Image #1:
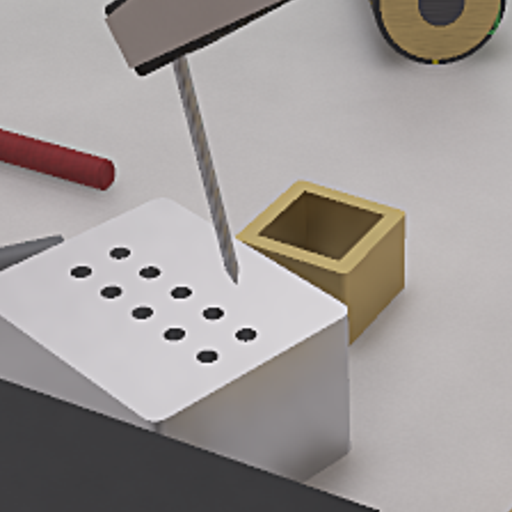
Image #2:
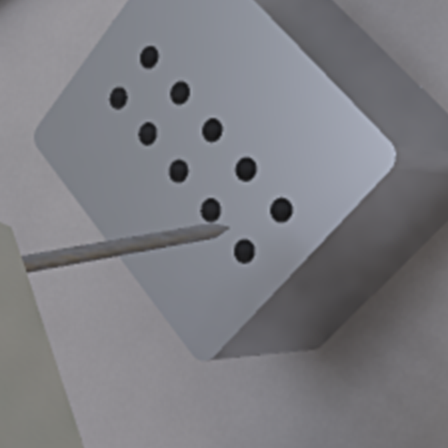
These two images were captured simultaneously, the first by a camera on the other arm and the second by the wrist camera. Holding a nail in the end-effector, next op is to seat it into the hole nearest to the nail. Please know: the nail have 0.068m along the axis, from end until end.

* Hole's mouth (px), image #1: (246, 334)
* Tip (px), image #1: (236, 283)
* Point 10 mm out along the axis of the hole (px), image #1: (242, 283)
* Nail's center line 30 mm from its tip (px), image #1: (195, 125)
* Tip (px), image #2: (228, 227)
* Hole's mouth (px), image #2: (281, 210)
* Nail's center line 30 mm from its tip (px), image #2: (61, 257)
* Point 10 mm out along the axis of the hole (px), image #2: (241, 208)
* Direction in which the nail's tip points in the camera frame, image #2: [0.80, -0.13, 0.59]
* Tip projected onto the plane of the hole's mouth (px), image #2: (276, 228)
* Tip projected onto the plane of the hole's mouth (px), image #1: (240, 344)
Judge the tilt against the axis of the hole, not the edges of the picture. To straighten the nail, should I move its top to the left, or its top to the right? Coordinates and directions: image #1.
Top to the right
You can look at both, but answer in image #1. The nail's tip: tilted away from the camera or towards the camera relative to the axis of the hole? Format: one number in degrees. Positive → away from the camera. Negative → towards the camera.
7
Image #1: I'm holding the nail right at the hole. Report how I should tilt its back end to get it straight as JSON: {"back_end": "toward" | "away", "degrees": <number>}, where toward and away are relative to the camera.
{"back_end": "away", "degrees": 7}
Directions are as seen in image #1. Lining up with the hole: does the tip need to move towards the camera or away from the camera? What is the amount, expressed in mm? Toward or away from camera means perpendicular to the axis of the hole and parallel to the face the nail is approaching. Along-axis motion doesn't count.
Away, 2.5 mm
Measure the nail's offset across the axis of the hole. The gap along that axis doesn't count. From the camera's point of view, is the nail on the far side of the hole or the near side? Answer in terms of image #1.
The near side
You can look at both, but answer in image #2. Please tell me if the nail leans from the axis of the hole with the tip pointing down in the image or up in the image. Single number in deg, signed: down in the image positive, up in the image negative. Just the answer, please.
-8
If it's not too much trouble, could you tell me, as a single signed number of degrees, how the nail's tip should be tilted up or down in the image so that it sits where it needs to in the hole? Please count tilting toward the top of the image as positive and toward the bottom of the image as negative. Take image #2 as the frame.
-8°
